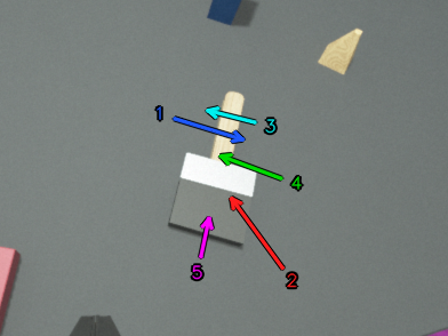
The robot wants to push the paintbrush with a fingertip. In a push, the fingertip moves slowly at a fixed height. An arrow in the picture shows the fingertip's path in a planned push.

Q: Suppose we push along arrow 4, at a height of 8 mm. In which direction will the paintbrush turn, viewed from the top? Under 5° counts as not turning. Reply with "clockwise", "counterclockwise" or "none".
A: counterclockwise

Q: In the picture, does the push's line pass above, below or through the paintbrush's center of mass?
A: Above it

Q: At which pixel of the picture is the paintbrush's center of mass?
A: (217, 175)

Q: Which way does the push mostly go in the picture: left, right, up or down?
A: left

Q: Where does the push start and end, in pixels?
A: From (281, 178) to (221, 156)
